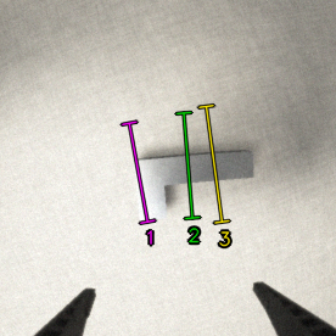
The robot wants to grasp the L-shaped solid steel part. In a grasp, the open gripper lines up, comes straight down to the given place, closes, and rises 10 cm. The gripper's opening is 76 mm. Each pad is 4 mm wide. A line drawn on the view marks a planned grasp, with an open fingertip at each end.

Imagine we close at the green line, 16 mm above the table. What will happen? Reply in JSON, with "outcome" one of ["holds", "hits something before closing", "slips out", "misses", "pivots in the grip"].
{"outcome": "holds"}
